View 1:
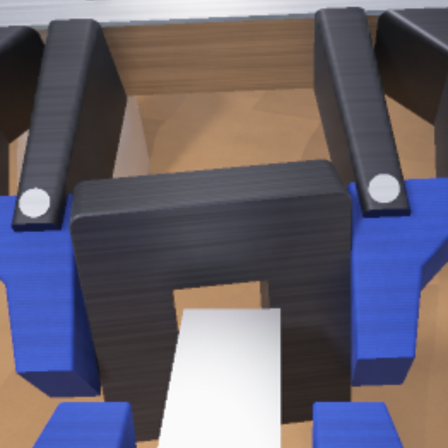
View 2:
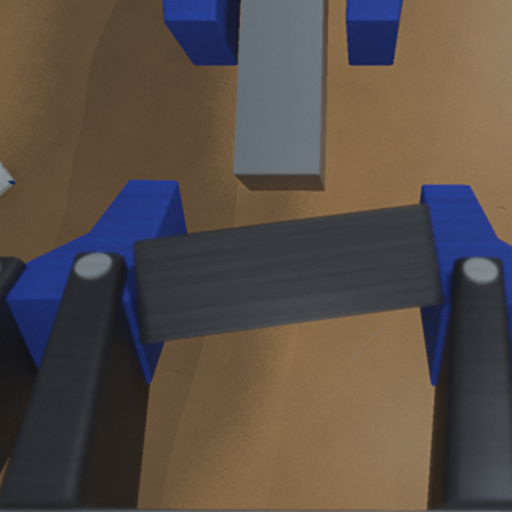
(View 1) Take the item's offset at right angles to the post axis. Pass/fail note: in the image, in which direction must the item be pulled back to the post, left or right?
Right
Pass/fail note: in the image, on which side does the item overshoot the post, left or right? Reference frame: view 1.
Left
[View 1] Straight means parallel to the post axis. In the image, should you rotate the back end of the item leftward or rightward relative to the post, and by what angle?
Rightward, 8°
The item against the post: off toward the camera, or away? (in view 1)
away
